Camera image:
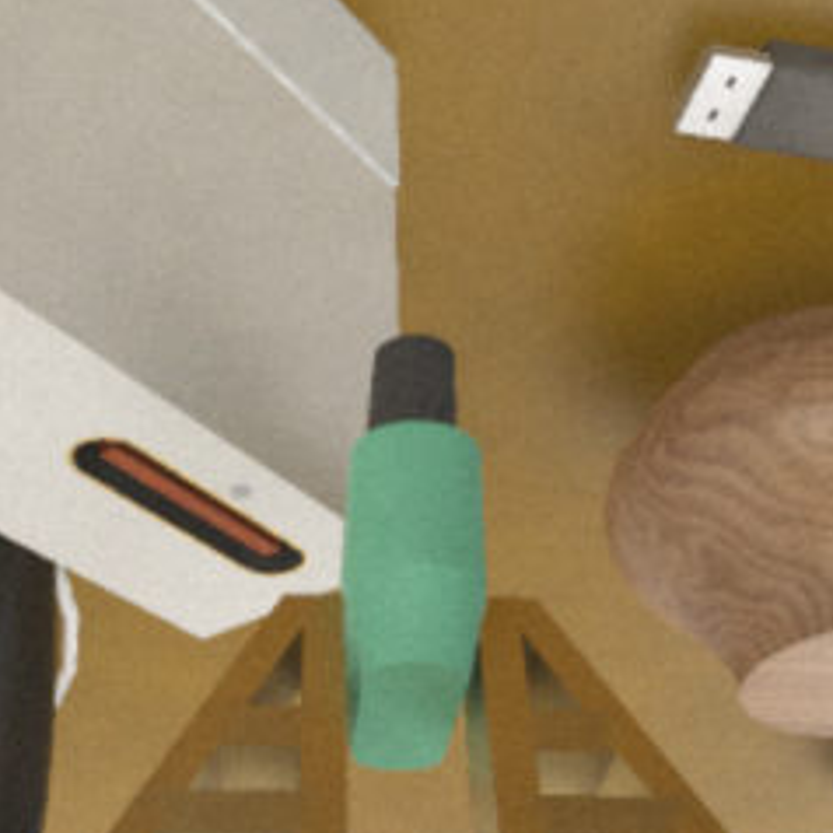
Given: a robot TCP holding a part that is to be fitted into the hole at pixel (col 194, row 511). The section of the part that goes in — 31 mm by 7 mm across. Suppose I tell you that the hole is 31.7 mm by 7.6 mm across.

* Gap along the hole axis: 1.2 mm

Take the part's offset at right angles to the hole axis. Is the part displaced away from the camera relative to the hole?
No

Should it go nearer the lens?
No
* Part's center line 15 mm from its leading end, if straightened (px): (407, 569)

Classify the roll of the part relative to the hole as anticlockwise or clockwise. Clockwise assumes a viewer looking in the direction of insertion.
Clockwise

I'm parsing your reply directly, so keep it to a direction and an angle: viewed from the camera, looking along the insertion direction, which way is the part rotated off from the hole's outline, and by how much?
clockwise 41°
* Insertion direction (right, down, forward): [0.02, -0.81, 0.58]
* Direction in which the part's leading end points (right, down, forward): [0.03, -0.85, 0.52]
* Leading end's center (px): (403, 429)

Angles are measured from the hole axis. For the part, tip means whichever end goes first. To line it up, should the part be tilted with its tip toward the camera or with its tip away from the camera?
Tilt it 4° with its tip away from the camera.

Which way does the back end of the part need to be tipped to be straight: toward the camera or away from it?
The back end needs to be tipped toward the camera.
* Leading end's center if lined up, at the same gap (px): (193, 521)

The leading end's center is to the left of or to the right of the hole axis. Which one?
Right

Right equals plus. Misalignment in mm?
20.4 mm
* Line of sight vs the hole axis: 58°
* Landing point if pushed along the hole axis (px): (402, 419)
